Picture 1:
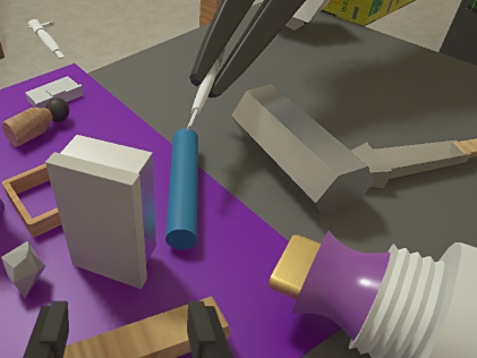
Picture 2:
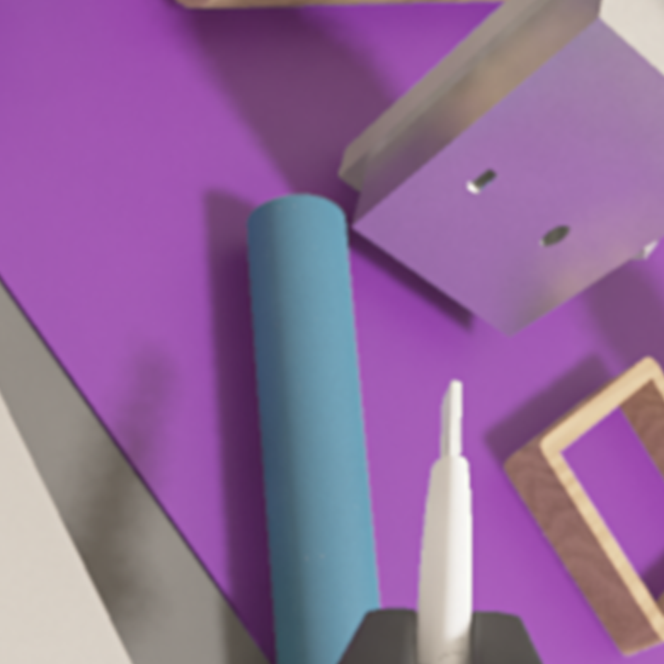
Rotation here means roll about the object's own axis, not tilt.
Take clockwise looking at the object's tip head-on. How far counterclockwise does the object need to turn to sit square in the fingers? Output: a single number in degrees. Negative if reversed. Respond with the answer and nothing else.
-16
